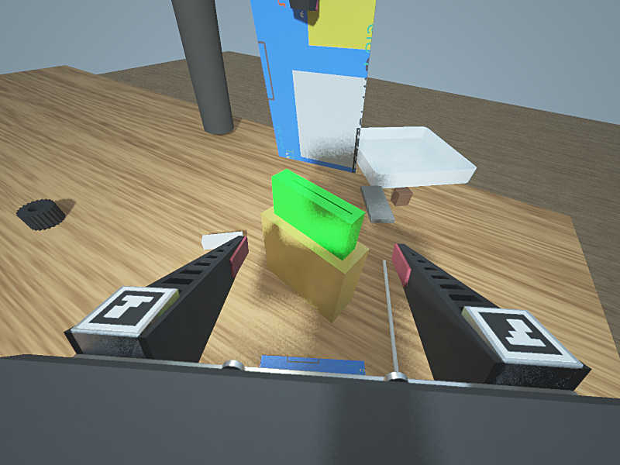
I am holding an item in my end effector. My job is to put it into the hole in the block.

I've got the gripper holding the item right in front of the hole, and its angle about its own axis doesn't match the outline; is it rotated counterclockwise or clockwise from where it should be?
It's rotated 19° counterclockwise from where it should be.
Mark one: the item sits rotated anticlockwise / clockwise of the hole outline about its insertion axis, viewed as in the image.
anticlockwise
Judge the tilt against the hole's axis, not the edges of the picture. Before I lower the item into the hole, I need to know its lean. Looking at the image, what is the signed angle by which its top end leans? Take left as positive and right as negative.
5°
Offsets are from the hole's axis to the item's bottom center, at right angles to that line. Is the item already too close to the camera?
No
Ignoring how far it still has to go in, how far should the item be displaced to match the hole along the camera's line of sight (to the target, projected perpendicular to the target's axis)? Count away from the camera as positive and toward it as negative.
-6.5 mm
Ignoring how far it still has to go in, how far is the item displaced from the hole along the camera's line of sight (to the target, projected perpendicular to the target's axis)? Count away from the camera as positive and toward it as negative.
+6.5 mm
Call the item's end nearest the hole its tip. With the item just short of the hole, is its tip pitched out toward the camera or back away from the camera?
Back away from the camera
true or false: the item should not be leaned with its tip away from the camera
true
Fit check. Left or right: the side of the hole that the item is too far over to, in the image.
Left
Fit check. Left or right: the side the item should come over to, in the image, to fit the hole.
Right
